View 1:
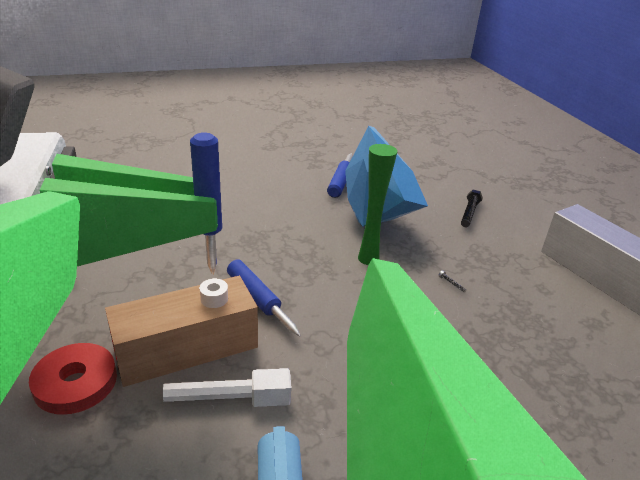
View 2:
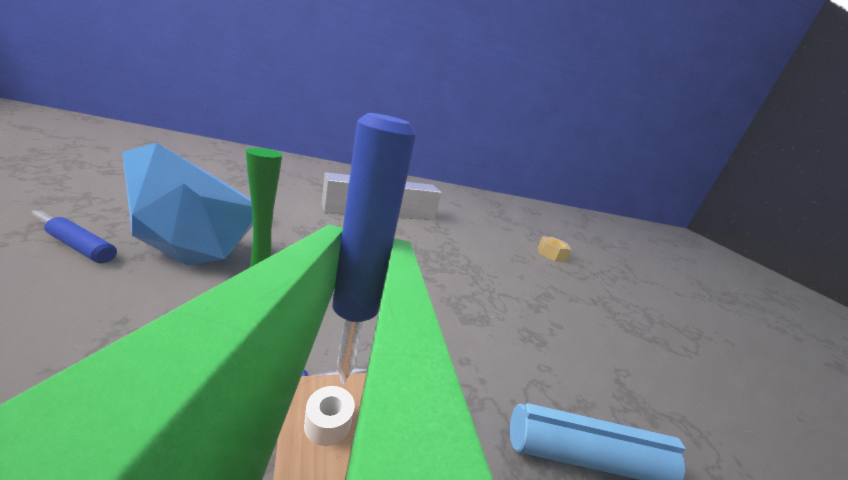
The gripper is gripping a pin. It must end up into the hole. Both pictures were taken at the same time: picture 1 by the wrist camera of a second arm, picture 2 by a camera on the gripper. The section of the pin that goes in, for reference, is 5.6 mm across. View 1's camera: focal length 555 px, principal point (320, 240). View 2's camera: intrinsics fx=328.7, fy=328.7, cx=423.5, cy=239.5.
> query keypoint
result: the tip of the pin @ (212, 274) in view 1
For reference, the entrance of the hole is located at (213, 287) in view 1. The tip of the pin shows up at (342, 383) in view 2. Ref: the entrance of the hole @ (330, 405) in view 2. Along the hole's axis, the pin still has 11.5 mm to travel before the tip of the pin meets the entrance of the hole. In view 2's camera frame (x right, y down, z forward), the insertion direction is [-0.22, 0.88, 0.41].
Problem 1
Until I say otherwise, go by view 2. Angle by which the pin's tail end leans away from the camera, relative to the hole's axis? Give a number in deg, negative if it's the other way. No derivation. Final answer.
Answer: 0
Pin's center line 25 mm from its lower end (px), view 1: (210, 238)
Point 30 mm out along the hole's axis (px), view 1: (211, 245)
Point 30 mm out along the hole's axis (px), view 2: (341, 340)
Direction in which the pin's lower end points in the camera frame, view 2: [-0.22, 0.88, 0.41]
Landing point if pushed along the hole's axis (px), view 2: (338, 406)
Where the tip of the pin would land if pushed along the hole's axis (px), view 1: (213, 290)
